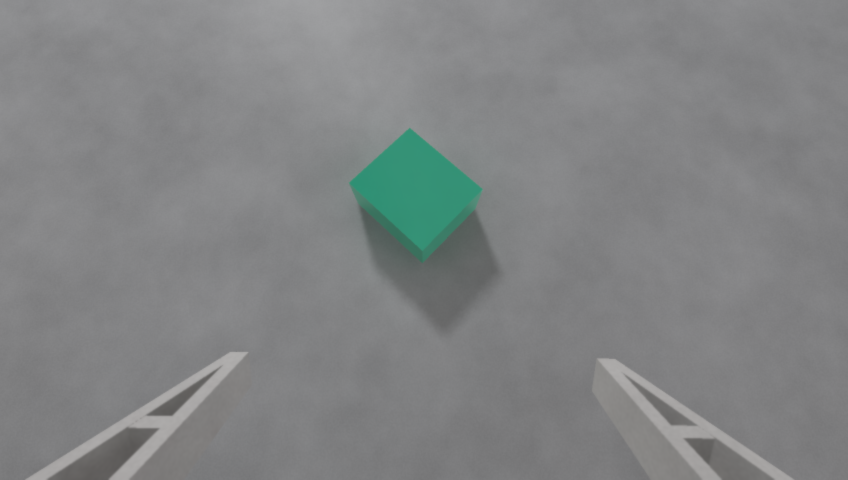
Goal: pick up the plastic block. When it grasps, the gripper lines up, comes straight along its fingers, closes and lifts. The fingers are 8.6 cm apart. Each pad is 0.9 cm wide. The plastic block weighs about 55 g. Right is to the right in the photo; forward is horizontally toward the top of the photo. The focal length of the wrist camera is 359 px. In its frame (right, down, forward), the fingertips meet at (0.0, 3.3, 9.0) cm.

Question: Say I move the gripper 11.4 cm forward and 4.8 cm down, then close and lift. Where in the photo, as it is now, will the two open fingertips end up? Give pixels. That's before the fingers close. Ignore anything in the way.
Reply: (330, 104) and (515, 107)

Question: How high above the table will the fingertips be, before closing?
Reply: 4.9 cm

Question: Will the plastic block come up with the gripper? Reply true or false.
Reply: false
